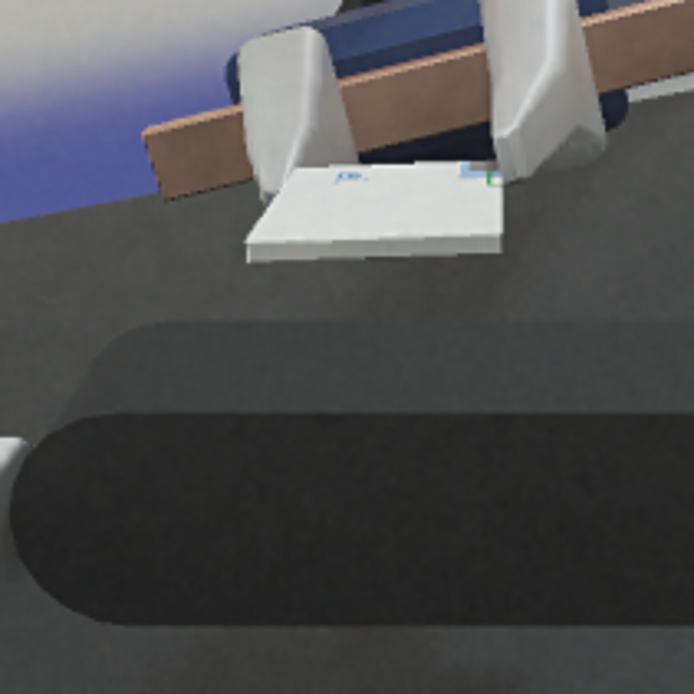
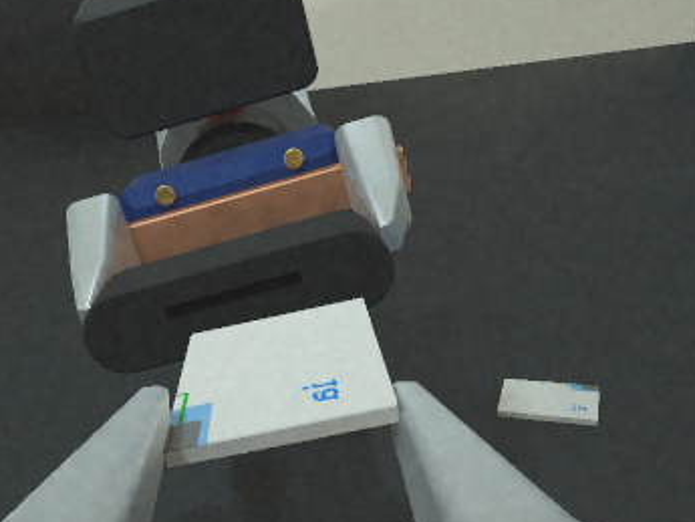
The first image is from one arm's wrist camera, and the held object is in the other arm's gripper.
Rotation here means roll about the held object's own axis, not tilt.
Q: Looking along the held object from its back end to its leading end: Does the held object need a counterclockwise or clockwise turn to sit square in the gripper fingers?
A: clockwise

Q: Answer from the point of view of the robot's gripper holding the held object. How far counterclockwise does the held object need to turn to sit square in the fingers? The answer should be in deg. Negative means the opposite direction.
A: -11.6

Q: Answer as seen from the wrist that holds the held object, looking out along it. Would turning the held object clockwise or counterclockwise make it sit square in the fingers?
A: clockwise

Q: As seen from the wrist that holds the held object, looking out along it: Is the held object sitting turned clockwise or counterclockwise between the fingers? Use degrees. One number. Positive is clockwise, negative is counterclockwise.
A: -11.6
